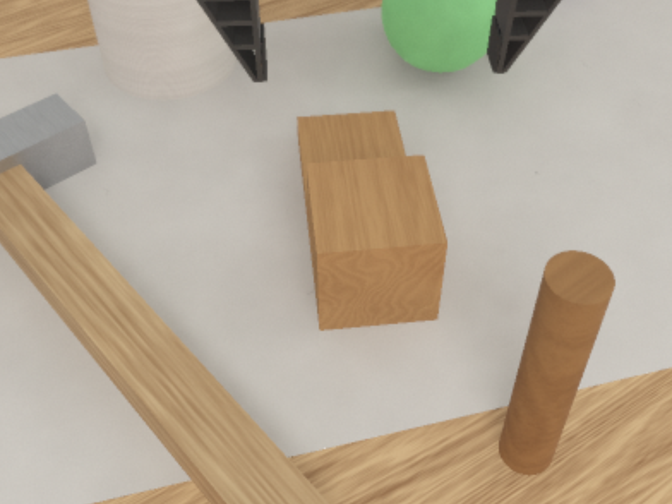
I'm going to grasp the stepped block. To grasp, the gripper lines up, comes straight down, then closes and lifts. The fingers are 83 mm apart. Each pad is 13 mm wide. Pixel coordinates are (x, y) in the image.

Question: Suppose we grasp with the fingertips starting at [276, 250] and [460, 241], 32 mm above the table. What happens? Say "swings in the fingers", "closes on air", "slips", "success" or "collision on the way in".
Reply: success
